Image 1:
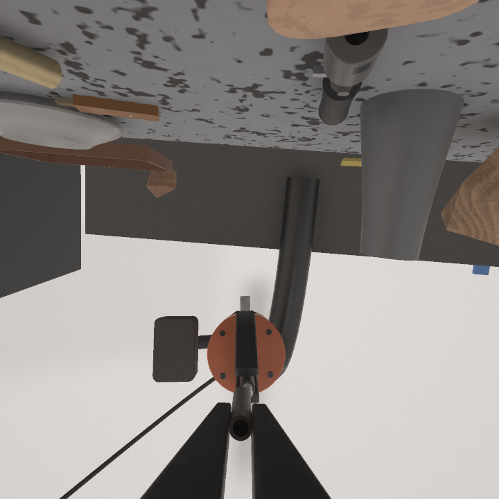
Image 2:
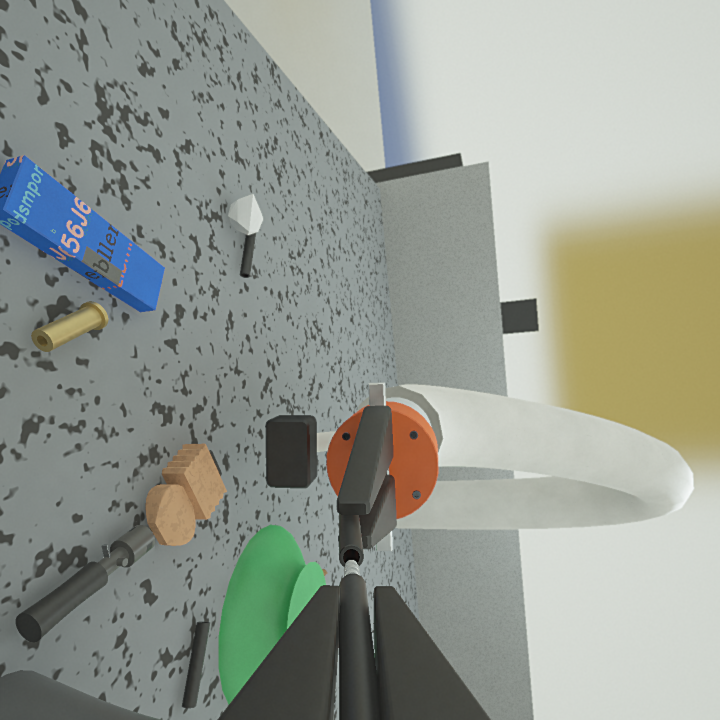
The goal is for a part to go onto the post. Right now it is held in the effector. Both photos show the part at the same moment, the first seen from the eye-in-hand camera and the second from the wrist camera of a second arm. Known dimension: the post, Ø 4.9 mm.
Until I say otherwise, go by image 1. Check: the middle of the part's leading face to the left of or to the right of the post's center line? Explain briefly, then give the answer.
Leading end at (241, 395), post at (247, 395)
Gap along the axis ≈ 0.2 mm
Pushed straight on, it lands at (241, 395)
Its miss has a component of 5.6 px left
Scale that way ≈ 2.14 px/mm
Offset = 5.6 / 2.14 = 2.6 mm
Answer: Left
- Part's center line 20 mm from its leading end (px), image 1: (241, 408)
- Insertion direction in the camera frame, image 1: [-0.01, 0.19, 0.98]
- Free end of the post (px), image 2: (351, 565)
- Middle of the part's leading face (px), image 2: (351, 557)
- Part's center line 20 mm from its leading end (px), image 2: (349, 532)
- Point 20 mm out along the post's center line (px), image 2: (349, 540)
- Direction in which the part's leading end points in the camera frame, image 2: [0.05, 0.01, -1.00]
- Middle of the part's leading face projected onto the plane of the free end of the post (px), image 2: (351, 557)
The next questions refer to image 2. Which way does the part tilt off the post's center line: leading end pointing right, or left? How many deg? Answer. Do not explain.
0 deg
